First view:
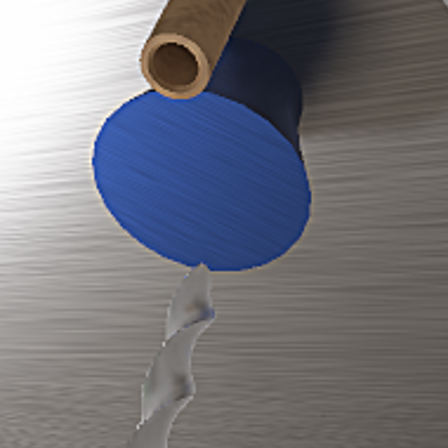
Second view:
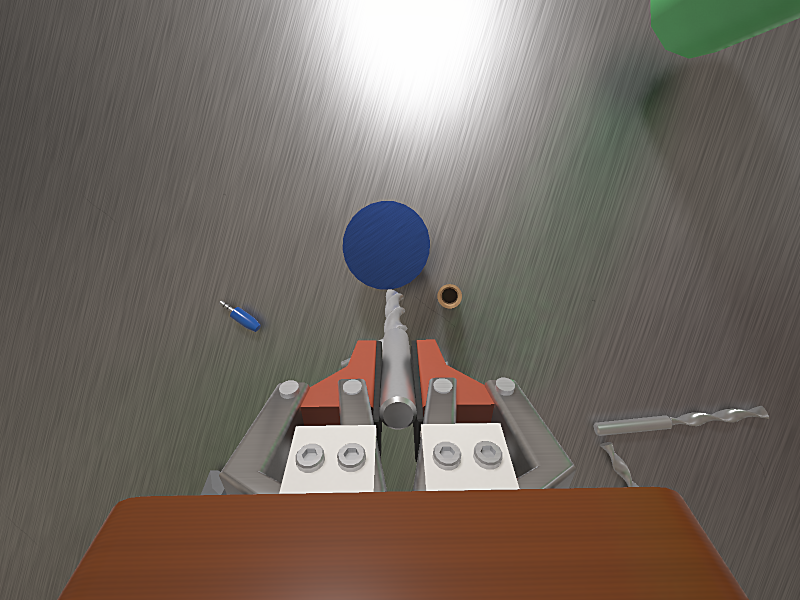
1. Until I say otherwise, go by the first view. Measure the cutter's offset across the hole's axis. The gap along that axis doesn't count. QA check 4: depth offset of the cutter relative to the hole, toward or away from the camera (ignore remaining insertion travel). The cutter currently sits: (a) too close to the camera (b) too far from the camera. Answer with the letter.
b
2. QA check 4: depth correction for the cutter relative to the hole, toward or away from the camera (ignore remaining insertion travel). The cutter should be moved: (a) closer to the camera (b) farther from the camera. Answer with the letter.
a
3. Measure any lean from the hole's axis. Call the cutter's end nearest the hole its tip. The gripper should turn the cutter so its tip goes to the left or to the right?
So the tip goes to the right.
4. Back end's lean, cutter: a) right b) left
a
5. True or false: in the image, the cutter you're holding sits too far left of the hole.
False
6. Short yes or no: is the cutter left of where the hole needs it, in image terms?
No
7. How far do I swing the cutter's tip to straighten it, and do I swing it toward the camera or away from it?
17°, toward the camera
